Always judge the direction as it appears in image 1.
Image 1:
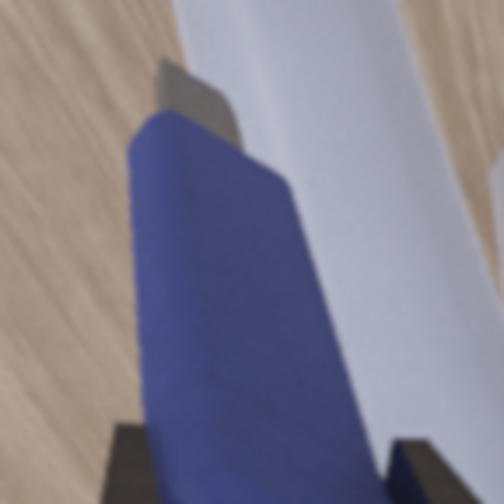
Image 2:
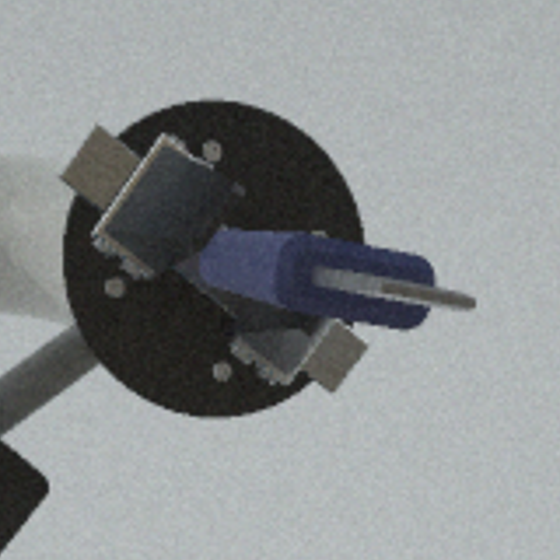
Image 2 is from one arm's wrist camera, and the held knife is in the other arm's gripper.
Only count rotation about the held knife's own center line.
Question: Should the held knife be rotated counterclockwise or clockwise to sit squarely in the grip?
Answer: Counterclockwise
